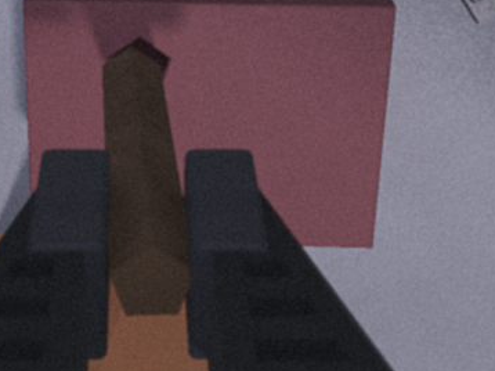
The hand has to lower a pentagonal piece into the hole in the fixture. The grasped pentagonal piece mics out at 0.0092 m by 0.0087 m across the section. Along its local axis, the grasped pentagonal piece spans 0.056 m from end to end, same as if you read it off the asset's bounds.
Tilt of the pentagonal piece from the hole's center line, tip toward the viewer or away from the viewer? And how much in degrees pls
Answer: 0.5 deg toward

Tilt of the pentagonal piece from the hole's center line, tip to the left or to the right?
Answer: Left

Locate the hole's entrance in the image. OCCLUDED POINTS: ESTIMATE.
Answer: (139, 67)

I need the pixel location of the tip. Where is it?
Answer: (131, 74)

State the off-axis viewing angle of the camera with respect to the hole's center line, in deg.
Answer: 21.9

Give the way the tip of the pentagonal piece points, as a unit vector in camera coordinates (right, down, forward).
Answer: [-0.05, -0.37, 0.93]

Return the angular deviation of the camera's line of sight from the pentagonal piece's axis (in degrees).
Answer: 23.4

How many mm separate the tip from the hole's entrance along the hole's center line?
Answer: 5 mm

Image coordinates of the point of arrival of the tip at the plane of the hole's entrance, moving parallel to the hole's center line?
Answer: (132, 63)

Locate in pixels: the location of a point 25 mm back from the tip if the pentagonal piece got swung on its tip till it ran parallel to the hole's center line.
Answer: (121, 144)
